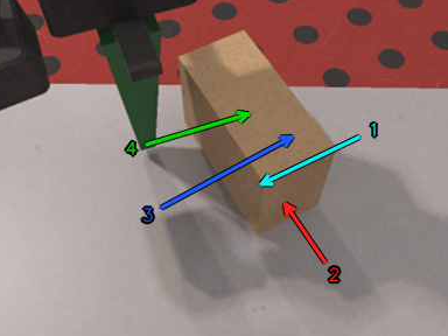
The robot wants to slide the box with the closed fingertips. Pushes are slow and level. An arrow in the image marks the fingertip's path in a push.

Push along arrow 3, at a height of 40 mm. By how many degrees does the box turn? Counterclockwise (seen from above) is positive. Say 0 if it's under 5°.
40
